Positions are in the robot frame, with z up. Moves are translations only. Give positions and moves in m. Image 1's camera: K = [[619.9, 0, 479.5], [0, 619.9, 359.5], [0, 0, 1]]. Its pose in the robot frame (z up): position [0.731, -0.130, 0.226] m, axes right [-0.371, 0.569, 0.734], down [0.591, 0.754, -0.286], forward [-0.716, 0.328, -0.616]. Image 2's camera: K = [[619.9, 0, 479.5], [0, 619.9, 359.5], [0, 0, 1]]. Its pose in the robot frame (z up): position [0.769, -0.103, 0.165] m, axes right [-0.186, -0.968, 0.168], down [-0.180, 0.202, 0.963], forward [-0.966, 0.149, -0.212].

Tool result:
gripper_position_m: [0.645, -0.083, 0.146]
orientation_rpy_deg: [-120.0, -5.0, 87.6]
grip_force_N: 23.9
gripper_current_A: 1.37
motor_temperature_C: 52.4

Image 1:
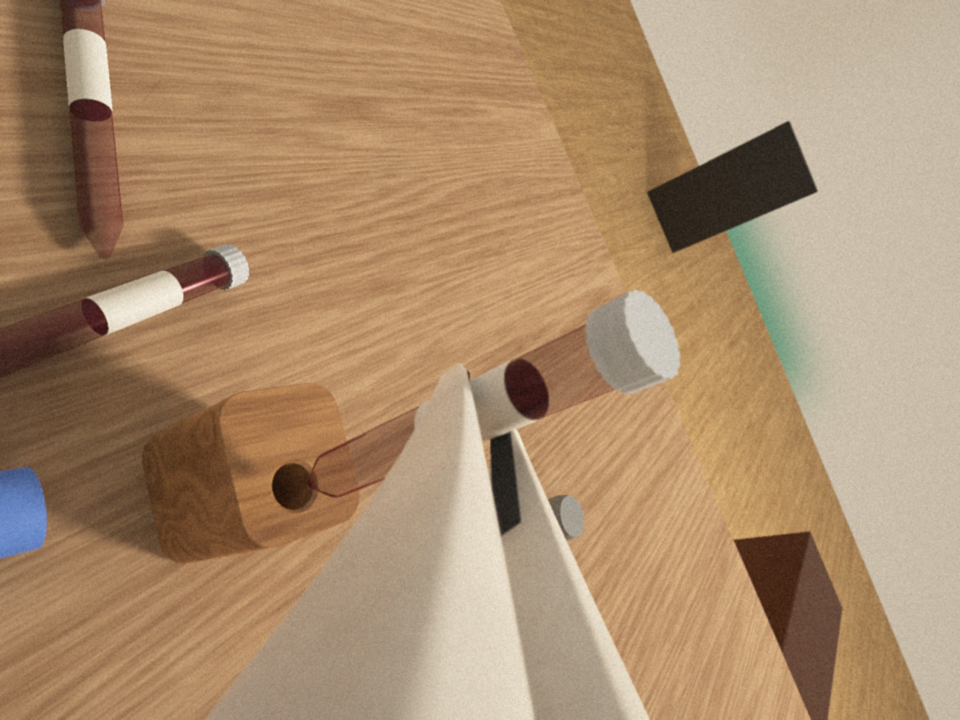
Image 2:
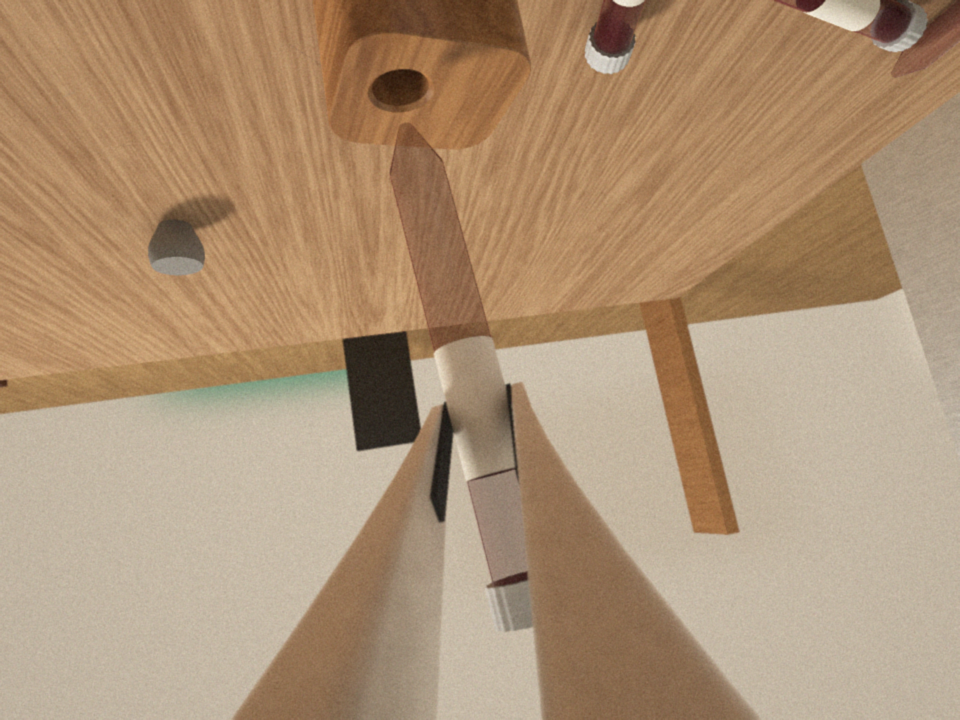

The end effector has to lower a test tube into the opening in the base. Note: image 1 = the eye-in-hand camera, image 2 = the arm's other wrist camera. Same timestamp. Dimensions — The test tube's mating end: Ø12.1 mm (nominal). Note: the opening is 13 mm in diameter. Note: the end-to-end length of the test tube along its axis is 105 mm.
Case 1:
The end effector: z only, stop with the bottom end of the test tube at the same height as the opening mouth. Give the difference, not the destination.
[0.000, 0.000, -0.010]
